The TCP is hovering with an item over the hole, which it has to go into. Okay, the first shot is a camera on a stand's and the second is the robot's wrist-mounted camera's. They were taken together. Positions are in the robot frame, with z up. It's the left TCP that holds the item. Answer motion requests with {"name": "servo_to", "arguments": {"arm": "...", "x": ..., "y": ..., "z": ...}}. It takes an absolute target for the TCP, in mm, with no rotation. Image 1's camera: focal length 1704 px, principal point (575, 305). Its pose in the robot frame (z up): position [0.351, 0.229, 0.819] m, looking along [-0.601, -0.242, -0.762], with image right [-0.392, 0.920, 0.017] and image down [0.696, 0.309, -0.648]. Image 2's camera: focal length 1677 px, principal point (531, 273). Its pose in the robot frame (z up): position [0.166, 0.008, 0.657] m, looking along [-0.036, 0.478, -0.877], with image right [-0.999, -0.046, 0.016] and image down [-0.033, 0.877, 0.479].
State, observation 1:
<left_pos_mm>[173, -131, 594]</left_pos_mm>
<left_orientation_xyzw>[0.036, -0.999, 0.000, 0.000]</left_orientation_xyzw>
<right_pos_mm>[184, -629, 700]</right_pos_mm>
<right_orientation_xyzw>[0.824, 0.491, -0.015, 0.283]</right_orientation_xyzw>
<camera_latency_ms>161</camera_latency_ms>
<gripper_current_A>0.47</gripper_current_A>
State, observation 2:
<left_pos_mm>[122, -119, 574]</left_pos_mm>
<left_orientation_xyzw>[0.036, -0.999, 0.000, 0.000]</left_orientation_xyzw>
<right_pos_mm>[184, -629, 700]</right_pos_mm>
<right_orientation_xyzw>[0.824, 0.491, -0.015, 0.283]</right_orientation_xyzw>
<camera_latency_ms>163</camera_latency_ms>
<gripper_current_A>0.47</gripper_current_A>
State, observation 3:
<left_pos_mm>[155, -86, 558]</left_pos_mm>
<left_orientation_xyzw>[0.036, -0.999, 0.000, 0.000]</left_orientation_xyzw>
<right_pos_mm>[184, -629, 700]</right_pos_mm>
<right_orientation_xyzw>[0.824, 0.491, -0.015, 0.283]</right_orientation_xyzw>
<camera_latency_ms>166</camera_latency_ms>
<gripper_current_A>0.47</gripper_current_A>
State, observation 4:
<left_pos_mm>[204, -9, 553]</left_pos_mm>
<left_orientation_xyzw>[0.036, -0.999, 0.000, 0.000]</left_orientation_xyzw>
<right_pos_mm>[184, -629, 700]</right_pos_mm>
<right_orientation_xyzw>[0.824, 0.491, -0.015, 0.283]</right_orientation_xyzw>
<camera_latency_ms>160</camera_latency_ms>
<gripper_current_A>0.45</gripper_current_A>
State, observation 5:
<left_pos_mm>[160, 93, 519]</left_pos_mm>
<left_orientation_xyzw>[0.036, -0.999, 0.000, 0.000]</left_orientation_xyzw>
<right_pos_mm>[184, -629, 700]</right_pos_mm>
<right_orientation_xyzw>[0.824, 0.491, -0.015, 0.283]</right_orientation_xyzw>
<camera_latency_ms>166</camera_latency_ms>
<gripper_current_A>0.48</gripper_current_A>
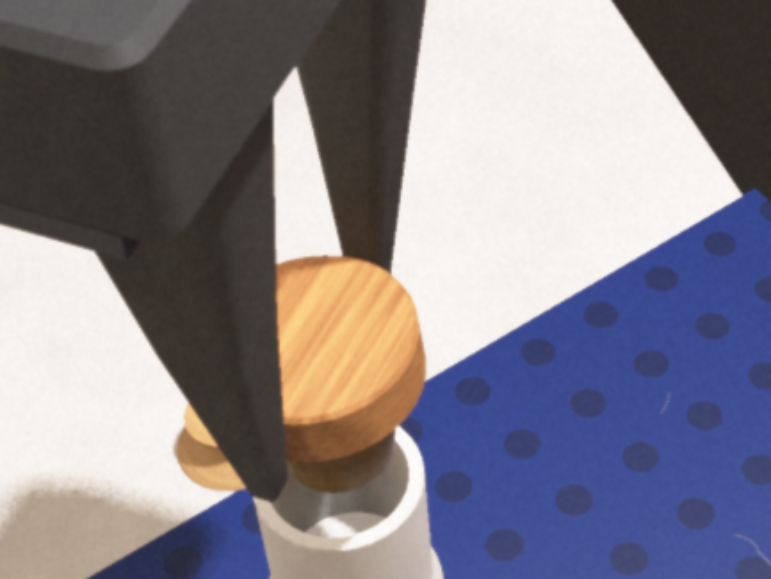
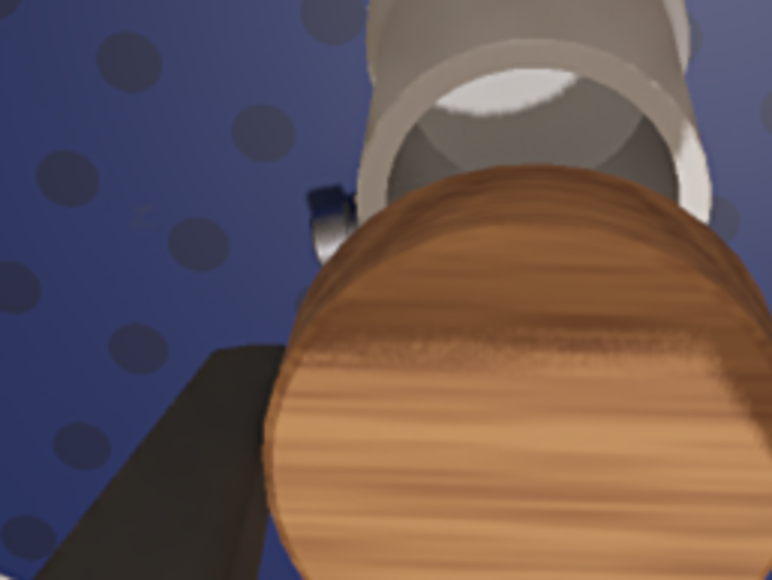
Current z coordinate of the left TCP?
519 mm
